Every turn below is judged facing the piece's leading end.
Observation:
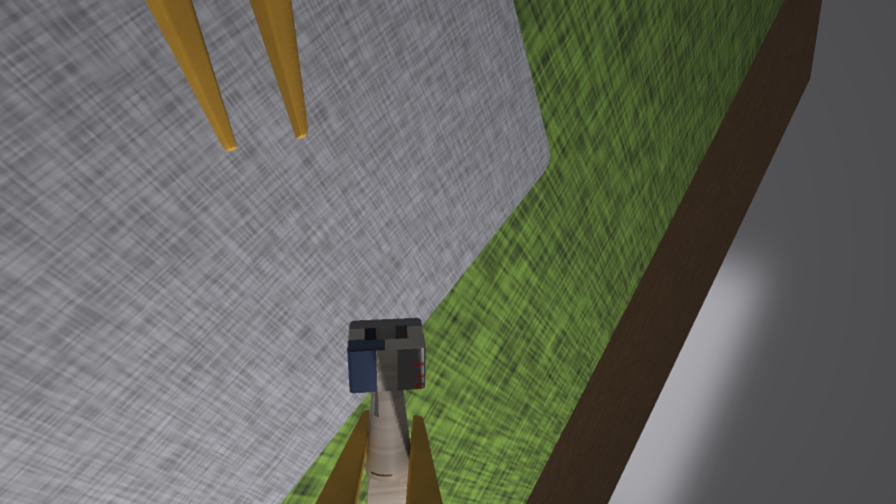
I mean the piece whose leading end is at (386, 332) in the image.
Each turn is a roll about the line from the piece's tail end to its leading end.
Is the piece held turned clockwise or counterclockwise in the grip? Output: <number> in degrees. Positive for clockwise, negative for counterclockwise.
-7.0
